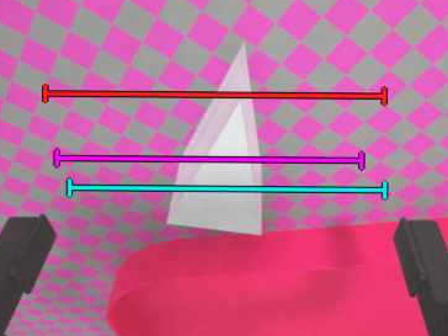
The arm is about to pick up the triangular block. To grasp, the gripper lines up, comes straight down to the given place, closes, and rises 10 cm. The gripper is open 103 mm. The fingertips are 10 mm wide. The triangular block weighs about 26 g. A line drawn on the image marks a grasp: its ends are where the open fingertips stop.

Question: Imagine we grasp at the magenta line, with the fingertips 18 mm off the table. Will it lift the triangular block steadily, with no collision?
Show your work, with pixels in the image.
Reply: Open fingertips: (56, 158) and (361, 160)
Way in: clear.
The fingers overlap it by 14 mm from their tips.
Width at the pads: 23 mm
Once gripped, the pads press on it about 15° from head-on.
Weight: about 26 g
Center of mass: (225, 160), 2 mm horizontally from the middle of where it's gripped
The pads can hold that.
Answer: Yes
